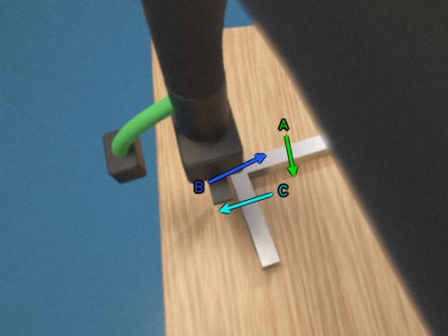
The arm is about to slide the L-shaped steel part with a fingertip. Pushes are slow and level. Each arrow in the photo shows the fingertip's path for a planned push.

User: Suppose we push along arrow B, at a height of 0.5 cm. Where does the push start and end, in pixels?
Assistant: From (209, 182) to (264, 155)

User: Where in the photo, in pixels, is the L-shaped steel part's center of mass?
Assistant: (276, 181)

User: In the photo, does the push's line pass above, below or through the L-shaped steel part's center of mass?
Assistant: Above it

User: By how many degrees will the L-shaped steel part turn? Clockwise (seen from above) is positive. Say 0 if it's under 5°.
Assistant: 24
